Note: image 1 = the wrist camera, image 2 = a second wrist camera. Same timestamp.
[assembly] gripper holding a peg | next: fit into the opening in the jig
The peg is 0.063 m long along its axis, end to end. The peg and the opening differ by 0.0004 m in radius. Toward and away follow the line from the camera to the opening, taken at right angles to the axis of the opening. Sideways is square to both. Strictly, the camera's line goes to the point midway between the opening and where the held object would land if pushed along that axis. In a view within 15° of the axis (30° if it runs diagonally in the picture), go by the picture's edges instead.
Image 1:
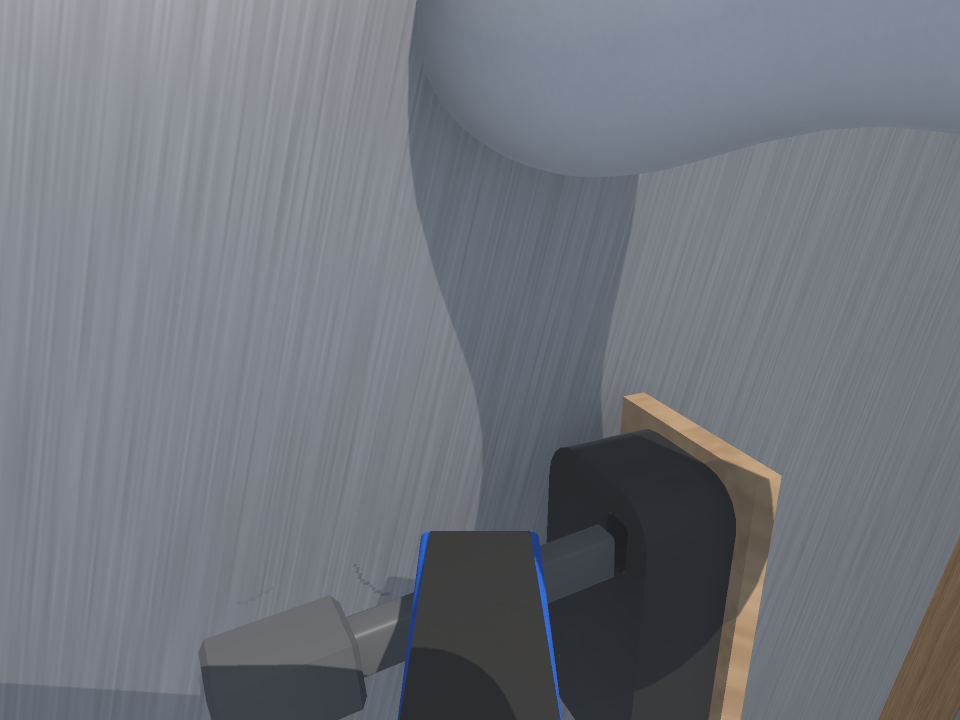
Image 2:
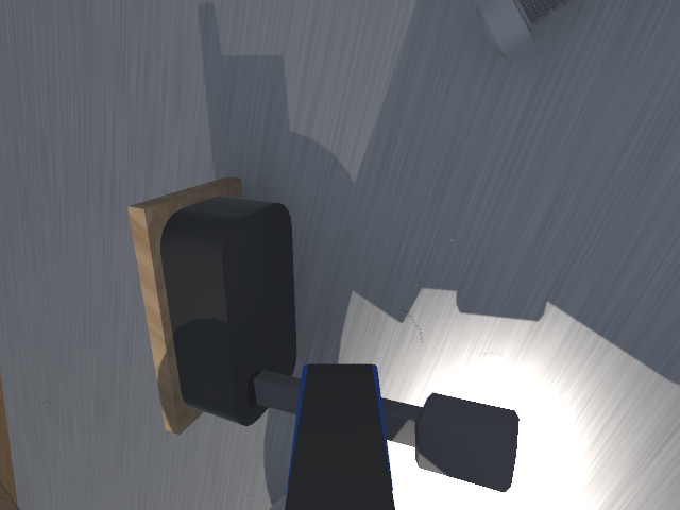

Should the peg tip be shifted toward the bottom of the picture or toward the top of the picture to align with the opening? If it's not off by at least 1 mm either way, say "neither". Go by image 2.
neither
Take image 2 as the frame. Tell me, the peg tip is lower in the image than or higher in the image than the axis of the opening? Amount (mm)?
Higher, 1 mm
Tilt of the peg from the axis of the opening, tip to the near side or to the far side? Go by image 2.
Far side
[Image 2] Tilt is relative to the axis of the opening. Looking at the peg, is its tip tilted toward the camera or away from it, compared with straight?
away
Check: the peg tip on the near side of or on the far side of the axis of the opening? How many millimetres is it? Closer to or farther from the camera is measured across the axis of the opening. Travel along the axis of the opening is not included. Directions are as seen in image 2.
Near side, 1 mm
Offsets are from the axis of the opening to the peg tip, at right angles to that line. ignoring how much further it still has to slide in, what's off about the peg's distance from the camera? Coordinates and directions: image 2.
it's too close
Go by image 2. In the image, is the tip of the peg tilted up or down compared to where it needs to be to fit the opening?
down
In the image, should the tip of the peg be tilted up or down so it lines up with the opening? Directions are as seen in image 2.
up
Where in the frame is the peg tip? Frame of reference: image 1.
(607, 550)
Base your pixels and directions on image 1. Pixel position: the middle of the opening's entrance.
(615, 542)
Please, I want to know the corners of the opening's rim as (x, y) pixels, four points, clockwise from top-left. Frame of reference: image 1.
(607, 510), (627, 528), (623, 575), (603, 556)
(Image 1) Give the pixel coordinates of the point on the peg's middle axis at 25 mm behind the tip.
(469, 603)
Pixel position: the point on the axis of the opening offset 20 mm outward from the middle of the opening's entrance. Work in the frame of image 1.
(505, 574)
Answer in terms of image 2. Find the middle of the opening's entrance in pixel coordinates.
(255, 388)
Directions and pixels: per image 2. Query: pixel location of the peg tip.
(259, 386)
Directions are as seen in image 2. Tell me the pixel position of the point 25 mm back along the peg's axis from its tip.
(346, 408)
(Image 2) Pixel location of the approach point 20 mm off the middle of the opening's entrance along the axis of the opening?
(323, 409)
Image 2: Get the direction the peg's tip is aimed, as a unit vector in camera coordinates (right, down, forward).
[-0.90, -0.09, 0.43]
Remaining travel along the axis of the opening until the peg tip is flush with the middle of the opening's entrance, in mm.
1 mm
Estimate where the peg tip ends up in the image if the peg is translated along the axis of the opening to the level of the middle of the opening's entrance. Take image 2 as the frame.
(255, 385)
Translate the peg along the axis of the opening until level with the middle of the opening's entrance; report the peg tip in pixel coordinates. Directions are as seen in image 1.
(614, 547)
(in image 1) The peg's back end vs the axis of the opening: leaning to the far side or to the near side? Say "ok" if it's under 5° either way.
ok
